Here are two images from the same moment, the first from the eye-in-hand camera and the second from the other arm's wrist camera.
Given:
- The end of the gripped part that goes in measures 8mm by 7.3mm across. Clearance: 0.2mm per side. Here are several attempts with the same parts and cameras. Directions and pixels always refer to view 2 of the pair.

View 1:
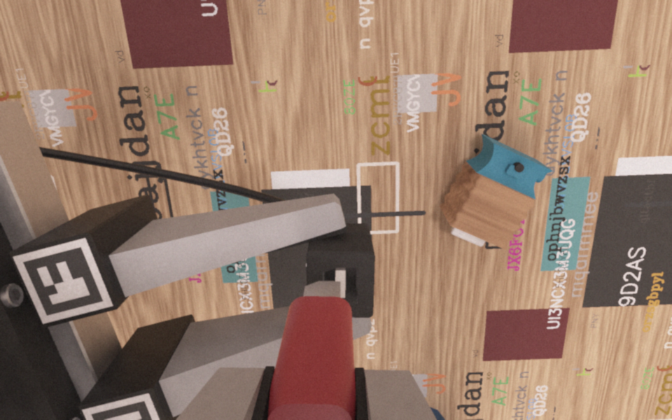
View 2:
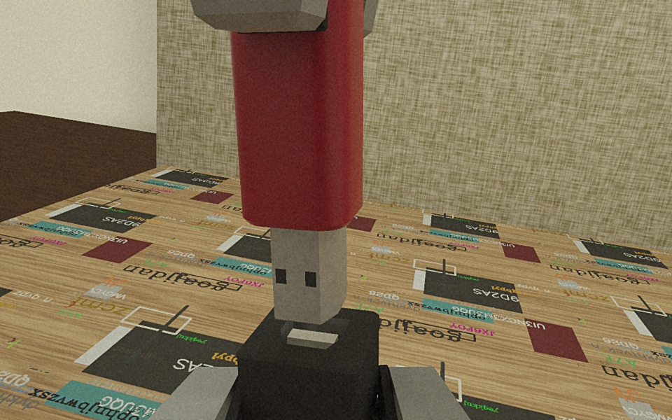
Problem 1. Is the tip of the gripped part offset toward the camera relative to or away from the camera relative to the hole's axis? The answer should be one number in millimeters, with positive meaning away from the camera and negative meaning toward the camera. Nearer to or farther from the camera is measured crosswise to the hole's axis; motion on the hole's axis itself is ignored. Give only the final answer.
-4
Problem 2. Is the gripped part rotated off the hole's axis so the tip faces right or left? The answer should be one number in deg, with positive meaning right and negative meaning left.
0
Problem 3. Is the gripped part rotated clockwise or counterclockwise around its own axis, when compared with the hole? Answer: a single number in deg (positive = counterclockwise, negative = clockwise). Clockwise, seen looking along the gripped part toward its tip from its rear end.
0
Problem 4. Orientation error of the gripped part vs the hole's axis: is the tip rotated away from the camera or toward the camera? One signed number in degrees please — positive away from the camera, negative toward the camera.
0
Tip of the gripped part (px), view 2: [307, 308]
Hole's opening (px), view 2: [312, 330]

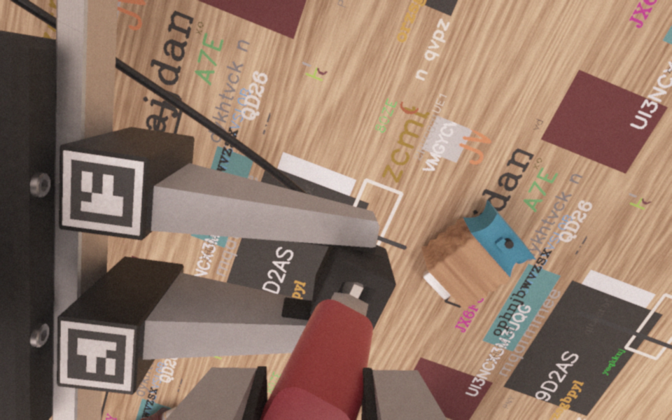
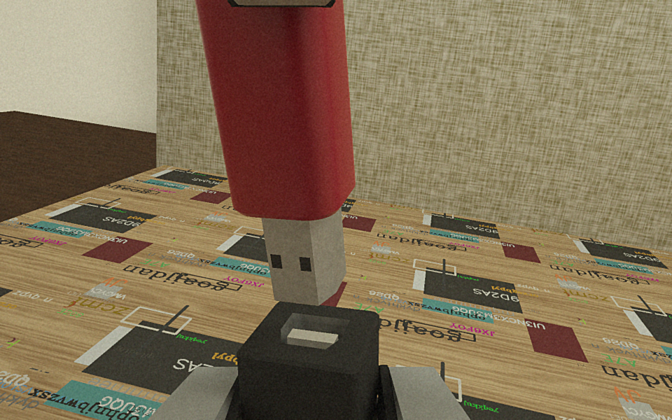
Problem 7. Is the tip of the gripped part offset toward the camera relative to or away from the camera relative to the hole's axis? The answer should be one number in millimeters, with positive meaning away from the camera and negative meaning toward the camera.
-2
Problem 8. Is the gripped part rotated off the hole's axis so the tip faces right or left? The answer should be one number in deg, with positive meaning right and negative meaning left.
4
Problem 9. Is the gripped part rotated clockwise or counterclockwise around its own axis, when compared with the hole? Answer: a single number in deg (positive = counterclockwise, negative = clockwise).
-3
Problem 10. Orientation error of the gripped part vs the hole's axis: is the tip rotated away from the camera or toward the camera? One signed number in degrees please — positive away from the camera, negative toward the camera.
8
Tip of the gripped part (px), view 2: [307, 287]
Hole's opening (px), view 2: [312, 330]

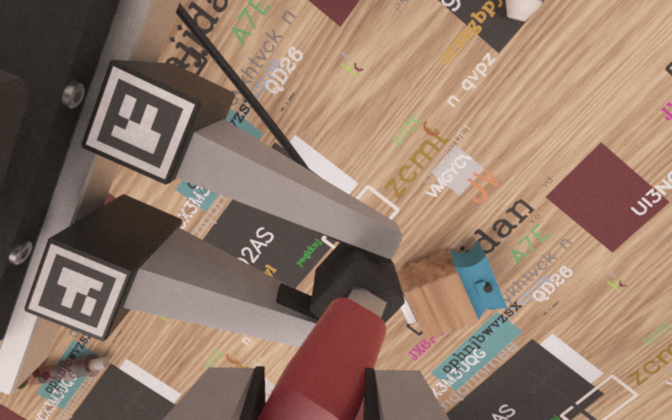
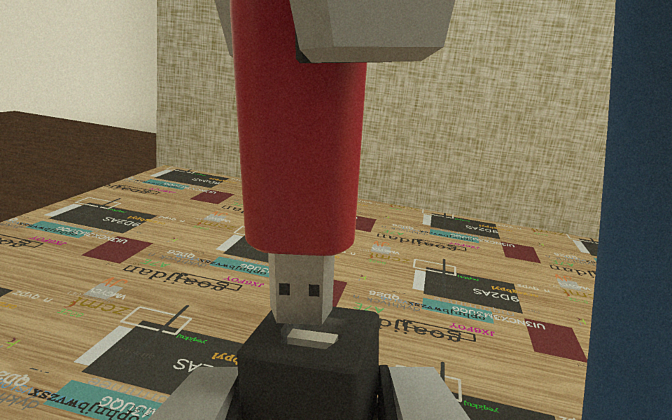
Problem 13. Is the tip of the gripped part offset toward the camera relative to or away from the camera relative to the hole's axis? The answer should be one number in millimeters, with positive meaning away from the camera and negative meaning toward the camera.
0
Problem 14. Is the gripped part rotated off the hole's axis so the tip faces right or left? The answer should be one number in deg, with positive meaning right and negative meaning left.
-2
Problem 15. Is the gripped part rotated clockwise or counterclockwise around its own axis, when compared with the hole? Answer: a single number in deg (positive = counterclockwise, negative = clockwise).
14
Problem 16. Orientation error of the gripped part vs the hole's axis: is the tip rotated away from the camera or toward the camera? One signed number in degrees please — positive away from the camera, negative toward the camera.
14
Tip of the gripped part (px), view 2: [301, 305]
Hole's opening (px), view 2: [312, 330]
